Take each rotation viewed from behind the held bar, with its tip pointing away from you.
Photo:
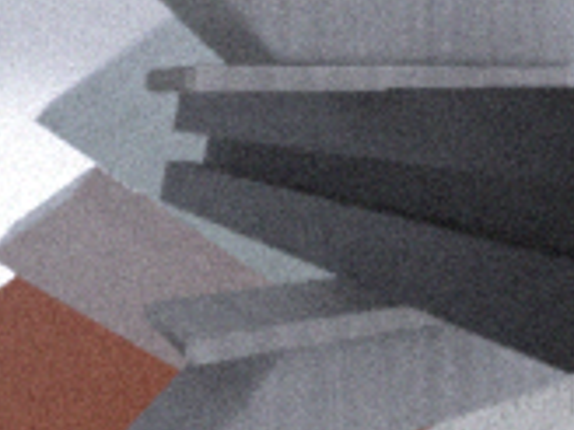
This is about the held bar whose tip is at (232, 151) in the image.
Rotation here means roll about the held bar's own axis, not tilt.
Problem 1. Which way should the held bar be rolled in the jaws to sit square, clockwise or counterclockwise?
counterclockwise
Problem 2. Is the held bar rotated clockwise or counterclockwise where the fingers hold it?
clockwise
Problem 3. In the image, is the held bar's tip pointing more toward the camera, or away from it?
away
